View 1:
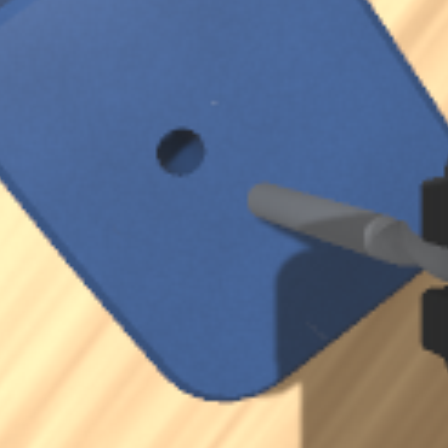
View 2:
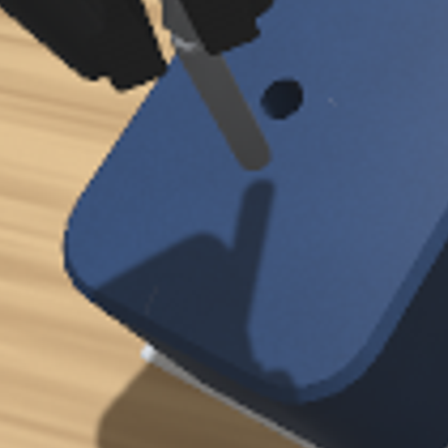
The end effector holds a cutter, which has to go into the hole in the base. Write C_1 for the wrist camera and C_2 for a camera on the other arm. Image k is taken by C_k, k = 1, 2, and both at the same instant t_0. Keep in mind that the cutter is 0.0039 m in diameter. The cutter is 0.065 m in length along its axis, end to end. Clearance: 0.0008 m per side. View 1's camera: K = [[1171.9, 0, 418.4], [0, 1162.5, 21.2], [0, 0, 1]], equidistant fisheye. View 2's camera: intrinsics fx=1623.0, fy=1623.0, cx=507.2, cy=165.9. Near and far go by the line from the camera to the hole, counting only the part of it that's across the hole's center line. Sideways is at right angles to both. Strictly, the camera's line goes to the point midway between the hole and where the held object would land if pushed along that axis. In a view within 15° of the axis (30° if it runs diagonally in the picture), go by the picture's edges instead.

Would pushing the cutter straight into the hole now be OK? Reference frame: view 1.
No. Swing the cutter's back end 7° to the left and 8° toward the bottom of the picture, pivoting on its leading end. Move the cutter 8.0 mm to the left and 5.1 mm toward the top of the picture. Then slide it straight in.
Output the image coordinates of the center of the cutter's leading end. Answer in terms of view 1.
(262, 199)
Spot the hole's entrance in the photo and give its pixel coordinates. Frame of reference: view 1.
(181, 152)
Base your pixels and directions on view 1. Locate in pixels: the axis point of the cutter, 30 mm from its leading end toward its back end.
(390, 239)
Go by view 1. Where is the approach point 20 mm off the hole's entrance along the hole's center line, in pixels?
(222, 202)
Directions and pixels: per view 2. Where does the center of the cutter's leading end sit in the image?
(255, 156)
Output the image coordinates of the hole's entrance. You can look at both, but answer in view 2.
(282, 98)
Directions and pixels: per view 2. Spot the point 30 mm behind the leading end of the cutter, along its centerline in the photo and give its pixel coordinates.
(186, 30)
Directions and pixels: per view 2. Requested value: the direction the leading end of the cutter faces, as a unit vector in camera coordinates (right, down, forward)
[0.08, 0.40, 0.91]
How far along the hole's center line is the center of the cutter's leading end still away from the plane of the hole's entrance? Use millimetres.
4.1 mm
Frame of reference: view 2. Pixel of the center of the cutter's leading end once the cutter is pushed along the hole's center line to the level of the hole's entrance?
(269, 172)
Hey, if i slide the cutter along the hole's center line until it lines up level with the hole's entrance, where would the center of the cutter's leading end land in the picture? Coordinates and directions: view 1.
(253, 189)
